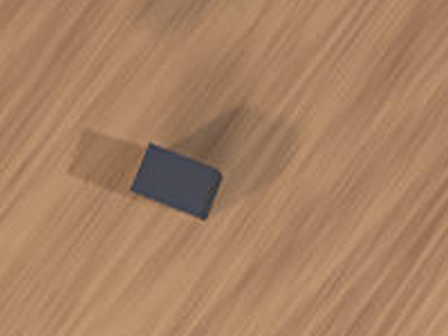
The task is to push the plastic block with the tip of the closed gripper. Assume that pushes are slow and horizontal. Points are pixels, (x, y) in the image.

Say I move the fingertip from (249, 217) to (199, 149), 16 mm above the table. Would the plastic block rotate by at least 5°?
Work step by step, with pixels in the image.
In the image, it goes mostly up.
The center of mass is at (178, 183).
The push's line passes right of the center of mass.
Pushing up, right of the center of mass, turns it counterclockwise.
Answer: Yes.
